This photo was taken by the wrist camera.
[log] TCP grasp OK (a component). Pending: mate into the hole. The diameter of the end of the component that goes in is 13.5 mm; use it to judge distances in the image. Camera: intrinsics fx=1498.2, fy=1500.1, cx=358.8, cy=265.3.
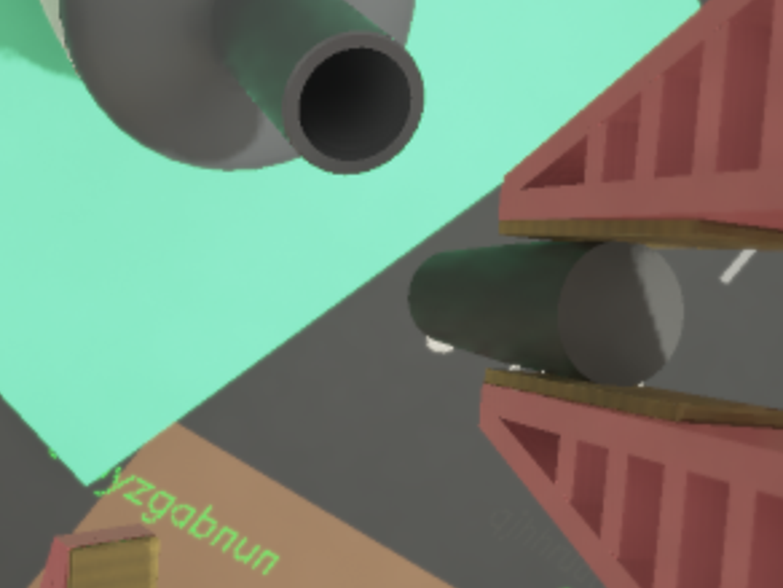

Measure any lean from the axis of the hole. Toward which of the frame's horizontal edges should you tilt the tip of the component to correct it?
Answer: Toward the top edge
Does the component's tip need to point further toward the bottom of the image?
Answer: No
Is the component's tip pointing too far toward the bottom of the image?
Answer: Yes
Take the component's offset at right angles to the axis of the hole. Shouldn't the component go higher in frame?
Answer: Yes
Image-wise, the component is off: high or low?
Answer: Low
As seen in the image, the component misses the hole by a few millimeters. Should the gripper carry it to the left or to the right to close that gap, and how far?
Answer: To the left, 8.9 mm
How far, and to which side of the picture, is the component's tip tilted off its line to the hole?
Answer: 6° to the left
